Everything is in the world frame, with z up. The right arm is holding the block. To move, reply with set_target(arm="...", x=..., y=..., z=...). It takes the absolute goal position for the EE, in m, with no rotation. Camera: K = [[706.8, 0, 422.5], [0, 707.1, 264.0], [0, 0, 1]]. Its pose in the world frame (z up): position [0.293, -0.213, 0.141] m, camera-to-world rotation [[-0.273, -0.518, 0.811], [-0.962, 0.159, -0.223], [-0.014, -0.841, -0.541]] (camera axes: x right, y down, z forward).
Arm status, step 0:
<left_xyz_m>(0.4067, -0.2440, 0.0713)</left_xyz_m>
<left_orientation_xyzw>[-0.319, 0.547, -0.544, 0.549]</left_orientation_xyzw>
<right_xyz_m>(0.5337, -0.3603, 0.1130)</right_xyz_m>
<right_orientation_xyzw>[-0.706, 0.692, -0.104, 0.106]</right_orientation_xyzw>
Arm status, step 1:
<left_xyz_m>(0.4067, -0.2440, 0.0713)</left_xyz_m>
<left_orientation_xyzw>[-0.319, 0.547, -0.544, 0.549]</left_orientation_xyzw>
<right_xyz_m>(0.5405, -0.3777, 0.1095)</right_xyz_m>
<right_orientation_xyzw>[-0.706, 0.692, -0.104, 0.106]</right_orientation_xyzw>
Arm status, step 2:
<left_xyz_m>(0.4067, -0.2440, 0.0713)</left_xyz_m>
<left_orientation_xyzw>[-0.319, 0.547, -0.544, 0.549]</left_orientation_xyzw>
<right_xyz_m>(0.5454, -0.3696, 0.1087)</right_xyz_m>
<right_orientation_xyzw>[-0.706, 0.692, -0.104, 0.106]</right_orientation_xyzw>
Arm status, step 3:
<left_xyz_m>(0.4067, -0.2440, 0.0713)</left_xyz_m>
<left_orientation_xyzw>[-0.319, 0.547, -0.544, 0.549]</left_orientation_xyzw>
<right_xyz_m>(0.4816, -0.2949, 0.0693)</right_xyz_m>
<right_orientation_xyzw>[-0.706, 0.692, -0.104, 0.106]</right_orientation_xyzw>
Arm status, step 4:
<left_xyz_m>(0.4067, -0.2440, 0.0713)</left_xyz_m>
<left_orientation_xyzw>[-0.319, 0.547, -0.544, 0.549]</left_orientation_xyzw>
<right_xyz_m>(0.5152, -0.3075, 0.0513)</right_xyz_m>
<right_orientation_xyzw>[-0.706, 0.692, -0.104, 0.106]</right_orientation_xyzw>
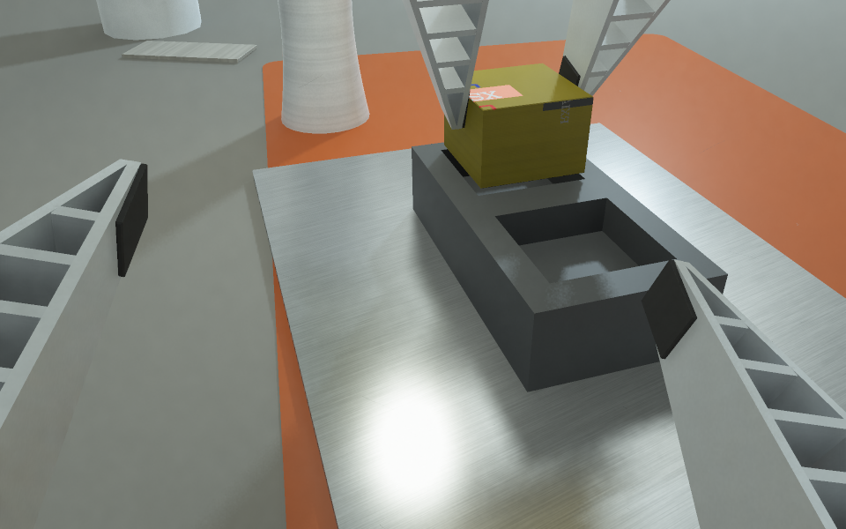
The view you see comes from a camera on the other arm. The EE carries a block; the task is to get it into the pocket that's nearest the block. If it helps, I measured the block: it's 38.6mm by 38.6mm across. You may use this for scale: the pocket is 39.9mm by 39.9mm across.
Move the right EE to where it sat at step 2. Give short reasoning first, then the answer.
Now at (0.5152, -0.3075, 0.0513)
Move by (0.0302, -0.0621, 0.0574)
x: 0.5152 + 0.0302 = 0.5454
y: -0.3075 - 0.0621 = -0.3696
z: 0.0513 + 0.0574 = 0.1087
=> set_target(arm="right", x=0.5454, y=-0.3696, z=0.1087)

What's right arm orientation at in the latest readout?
[-0.706, 0.692, -0.104, 0.106]

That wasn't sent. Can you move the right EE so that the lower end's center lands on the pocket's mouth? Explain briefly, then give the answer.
Now at (0.5152, -0.3075, 0.0513)
Move by (0.0000, 0.0004, -0.0020)
x: 0.5152 + 0.0000 = 0.5152
y: -0.3075 + 0.0004 = -0.3071
z: 0.0513 - 0.0020 = 0.0493
=> set_target(arm="right", x=0.5152, y=-0.3071, z=0.0493)

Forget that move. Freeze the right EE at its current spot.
set_target(arm="right", x=0.5152, y=-0.3075, z=0.0513)
